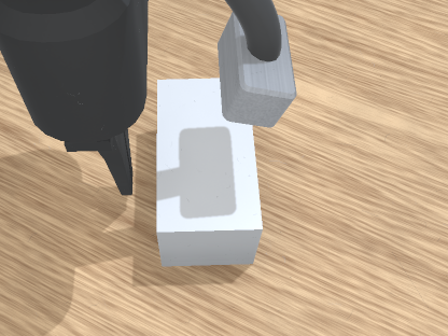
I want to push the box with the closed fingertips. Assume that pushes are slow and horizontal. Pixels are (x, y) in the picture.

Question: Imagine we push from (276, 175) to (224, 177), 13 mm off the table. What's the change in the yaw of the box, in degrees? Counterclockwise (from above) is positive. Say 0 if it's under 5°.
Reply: 0
